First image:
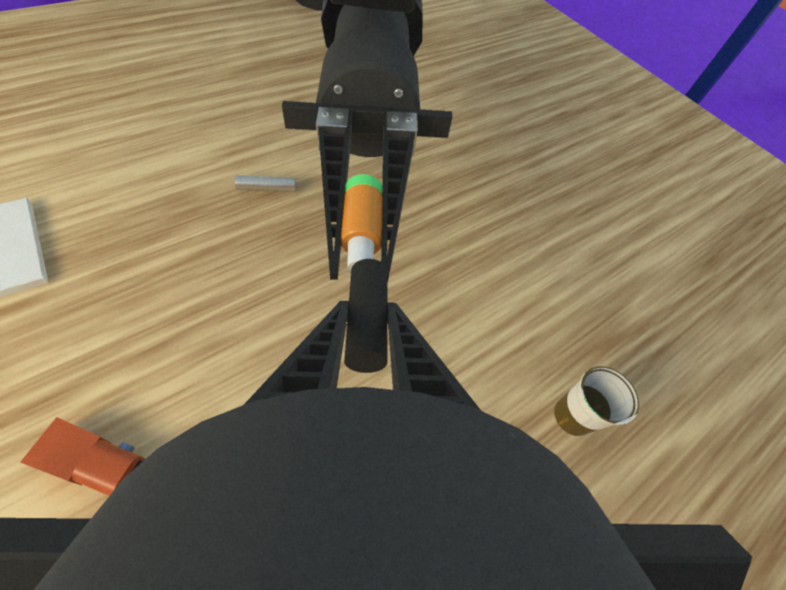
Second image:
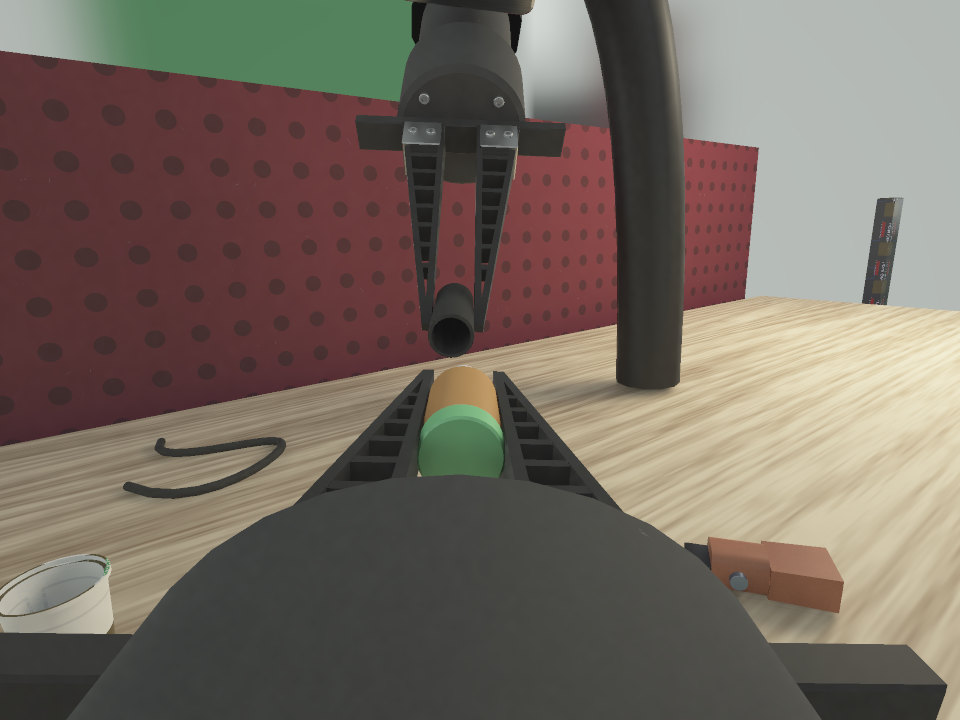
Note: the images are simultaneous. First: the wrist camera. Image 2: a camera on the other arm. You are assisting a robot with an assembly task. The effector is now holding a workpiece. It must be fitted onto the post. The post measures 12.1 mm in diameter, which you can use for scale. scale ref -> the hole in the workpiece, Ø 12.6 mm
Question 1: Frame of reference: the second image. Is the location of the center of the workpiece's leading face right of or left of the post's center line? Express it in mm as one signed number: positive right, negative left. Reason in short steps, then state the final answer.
Leading end at (451, 336), post at (463, 372)
Gap along the axis ≈ 0.8 mm
Pushed straight on, it lands at (450, 336)
Its miss has a component of 15.2 px left
Scale that way ≈ 3.09 px/mm
Offset = 15.2 / 3.09 = 4.9 mm
Final answer: -4.9

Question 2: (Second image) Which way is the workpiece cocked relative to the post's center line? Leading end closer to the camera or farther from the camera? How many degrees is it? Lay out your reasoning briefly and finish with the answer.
Leading end at (451, 336)
30 mm back along its center line: (453, 310)
If it were straight, that would be at (453, 317)
The difference has a component of 7.4 px closer to the camera
At about 2.62 px/mm, that's 7.4 / 2.62 = 2.8 mm
Its rear end leans asin(2.8 / 30) = 5° that way, so its leading end points farther from the camera
Final answer: 5° farther

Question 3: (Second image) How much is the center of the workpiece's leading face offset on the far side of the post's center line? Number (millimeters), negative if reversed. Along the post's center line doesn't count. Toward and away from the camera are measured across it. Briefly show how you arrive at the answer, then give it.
The second image: leading end at (451, 336), post at (463, 372)
The first image: leading end at (369, 270), post at (358, 285)
Let g be the gap along the axis, d the offset away from the second image's camera, and s the offset to the right in the second image
s ≈ -4.9 mm
In the second image it looks 11.6 mm out along the axis: 0.3 g - 0.95 d - 0.05 s = 11.6
In the first image it looks -6.3 mm out along the axis: 0.82 g + 0.58 d + 0.04 s = -6.3
Solving: g = 0.8 mm, d = -11.7 mm
Final answer: -11.7
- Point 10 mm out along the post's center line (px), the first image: (357, 305)
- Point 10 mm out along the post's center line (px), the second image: (463, 364)
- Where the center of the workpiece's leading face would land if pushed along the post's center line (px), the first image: (369, 269)
